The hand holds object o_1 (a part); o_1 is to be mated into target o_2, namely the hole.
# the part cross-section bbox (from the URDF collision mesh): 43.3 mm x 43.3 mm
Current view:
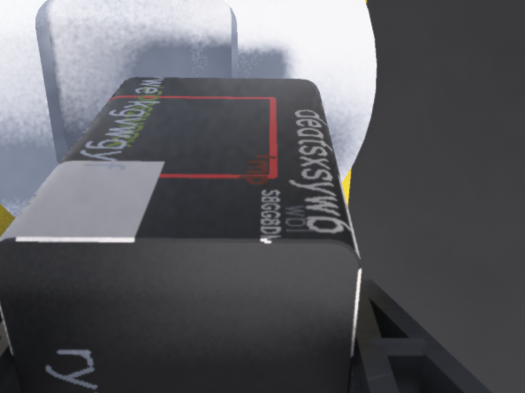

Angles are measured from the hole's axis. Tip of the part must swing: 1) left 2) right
1
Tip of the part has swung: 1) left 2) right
2
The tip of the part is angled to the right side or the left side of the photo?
It is angled to the right side.
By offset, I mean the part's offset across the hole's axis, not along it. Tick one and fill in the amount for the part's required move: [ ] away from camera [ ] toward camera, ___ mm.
Toward camera, 8 mm
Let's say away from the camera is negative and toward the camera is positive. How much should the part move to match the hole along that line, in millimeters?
+8 mm
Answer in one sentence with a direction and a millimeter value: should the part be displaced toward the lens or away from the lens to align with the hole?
It should be displaced 8 mm toward the lens.
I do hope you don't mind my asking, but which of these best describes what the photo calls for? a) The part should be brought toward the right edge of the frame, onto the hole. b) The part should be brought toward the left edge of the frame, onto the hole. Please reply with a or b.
b
